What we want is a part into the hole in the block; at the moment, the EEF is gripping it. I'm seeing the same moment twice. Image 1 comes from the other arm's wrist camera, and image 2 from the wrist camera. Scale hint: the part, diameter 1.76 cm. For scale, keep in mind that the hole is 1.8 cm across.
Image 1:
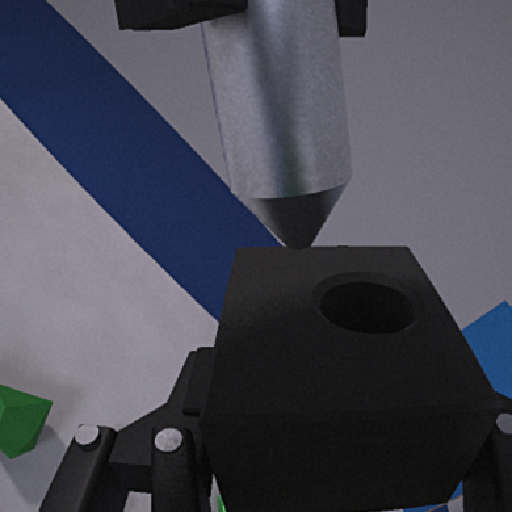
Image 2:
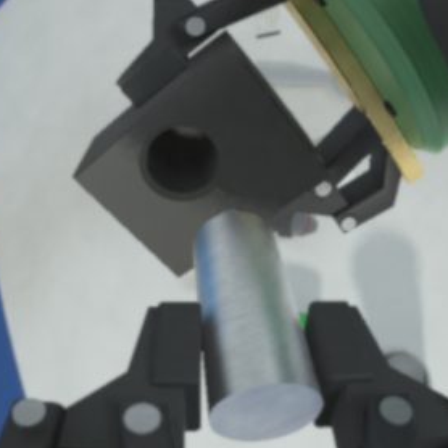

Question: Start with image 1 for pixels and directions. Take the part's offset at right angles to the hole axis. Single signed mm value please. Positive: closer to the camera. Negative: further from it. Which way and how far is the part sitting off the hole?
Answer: 5
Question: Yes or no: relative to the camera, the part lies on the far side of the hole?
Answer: No
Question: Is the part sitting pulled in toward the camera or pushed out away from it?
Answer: Pulled in toward the camera, 5 mm.
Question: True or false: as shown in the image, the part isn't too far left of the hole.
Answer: False
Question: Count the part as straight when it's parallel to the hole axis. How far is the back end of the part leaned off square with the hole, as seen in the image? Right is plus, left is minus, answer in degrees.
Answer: -7°
